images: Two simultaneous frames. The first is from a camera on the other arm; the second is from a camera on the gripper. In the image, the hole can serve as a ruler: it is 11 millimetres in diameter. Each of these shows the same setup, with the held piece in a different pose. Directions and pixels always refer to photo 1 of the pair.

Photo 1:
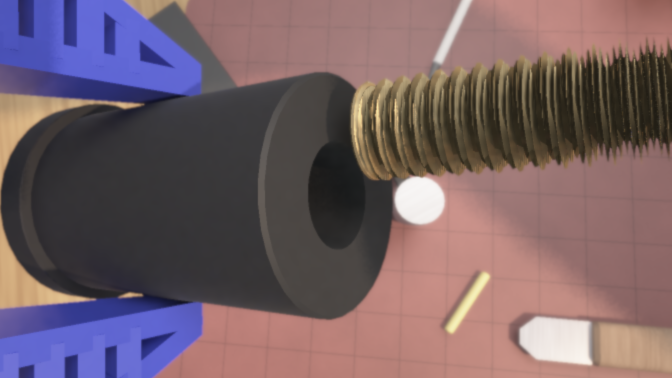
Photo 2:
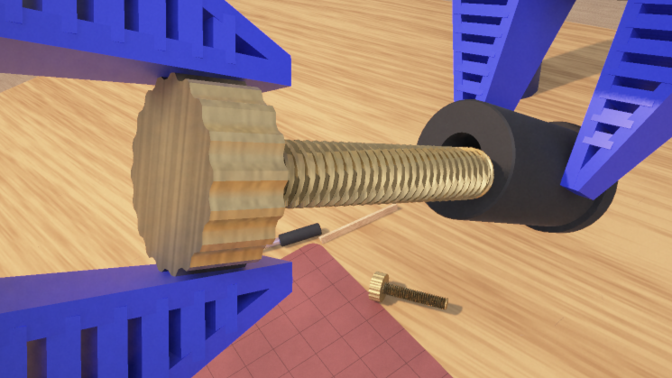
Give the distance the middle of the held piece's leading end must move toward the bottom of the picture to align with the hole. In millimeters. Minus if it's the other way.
6.1

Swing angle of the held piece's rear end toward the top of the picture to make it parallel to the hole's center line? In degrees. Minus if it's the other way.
-1

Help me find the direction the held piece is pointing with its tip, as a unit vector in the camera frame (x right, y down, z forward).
[-0.81, 0.06, 0.58]

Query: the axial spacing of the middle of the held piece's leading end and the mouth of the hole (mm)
2.7 mm

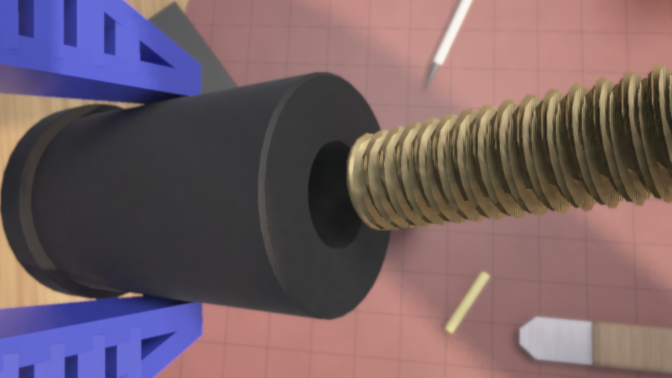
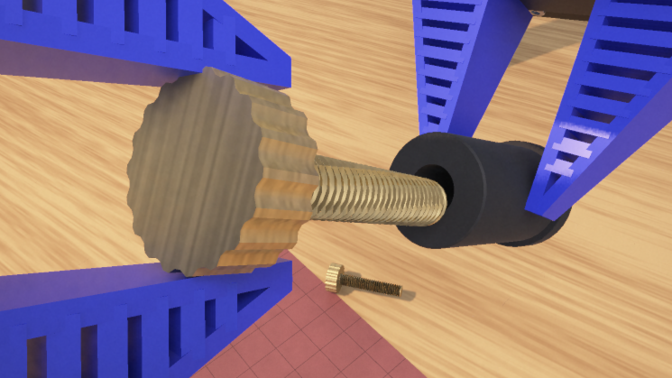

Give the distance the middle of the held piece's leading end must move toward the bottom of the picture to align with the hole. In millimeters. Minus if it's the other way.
1.1

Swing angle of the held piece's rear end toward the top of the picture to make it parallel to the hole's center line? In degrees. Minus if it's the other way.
-6

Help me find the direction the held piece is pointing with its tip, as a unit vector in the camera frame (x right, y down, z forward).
[-0.68, 0.14, 0.72]

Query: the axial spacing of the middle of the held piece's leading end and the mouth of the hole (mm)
2.6 mm
